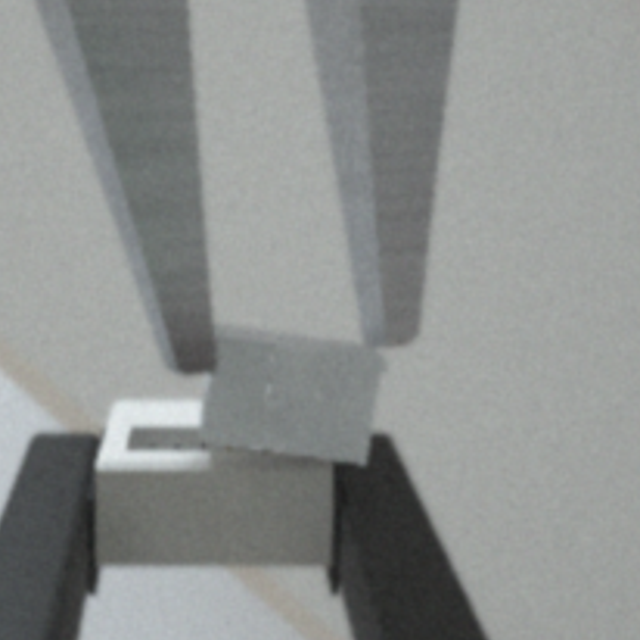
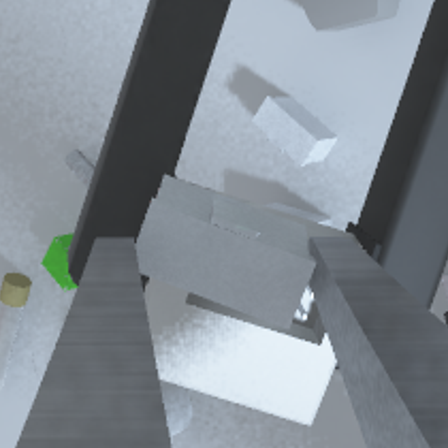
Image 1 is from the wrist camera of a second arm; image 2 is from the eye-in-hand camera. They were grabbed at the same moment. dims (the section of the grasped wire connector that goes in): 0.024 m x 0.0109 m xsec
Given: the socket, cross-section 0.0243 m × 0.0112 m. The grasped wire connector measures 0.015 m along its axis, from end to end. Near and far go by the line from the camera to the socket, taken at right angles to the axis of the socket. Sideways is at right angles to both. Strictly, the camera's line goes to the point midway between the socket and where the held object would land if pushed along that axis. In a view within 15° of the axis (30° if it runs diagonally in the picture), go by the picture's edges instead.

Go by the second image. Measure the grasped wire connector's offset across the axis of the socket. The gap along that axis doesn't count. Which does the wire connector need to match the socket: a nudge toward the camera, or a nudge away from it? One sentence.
It needs a nudge away from the camera.
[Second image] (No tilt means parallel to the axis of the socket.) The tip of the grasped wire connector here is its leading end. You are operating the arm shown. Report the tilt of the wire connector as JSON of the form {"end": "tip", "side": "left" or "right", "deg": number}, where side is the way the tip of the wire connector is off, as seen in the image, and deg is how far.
{"end": "tip", "side": "right", "deg": 8}
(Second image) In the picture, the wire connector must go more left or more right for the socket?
More right
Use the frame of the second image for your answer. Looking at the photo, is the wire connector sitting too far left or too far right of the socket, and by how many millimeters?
Too far left, 2.4 mm
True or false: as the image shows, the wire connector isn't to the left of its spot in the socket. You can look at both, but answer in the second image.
False
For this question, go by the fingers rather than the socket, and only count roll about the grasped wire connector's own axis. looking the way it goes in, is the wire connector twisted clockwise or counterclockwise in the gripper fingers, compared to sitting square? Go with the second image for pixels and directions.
clockwise
